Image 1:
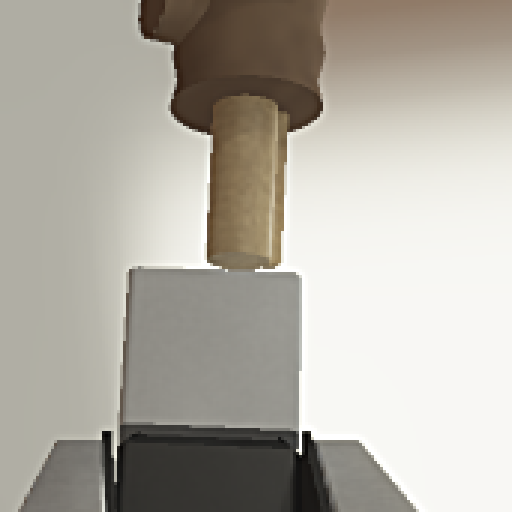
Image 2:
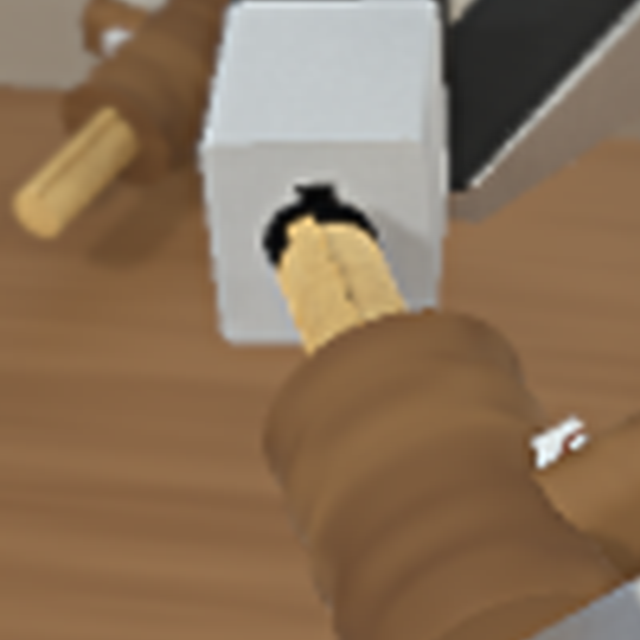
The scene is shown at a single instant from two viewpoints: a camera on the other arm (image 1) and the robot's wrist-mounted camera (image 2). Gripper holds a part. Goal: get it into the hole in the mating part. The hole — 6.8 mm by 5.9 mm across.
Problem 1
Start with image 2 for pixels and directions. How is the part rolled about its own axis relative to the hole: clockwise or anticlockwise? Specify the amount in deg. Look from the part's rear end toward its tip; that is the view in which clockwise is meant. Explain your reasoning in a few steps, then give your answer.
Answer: Across its tip, its midline runs from [283, 291] to [373, 238]
Matched to the hole, that would run from [277, 275] to [378, 254]
So it's rolled about 23° anticlockwise
Answer: anticlockwise, 23°
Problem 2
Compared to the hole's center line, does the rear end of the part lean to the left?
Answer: no
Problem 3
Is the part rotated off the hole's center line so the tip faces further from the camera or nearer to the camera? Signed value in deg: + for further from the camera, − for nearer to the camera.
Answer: +4
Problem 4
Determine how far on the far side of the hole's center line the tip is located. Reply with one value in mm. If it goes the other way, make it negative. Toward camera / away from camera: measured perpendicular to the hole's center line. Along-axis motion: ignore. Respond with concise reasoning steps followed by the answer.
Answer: Image 2: tip at [328, 264], hole at [321, 243]
Image 1: tip at [238, 261], hole at [211, 312]
Let g be the gap along the axis, d the offset away from image 2's camera, and s the offset to the right in image 2
s ≈ 0.5 mm
In image 2 it looks 1.1 mm out along the axis: 0.6 g + 0.8 d = 1.1
In image 1 it looks 4.3 mm out along the axis: 0.83 g - 0.08 d + 0.56 s = 4.3
Solving: g = 4.6 mm, d = -2.1 mm
Answer: -2.1
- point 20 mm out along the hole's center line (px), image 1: [218, 122]
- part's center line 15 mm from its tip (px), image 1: [246, 89]
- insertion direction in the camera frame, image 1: [-0.07, 0.89, -0.44]
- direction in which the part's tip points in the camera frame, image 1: [-0.06, 0.99, -0.14]
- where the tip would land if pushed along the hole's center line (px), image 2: [334, 213]
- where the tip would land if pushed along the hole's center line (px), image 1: [237, 307]
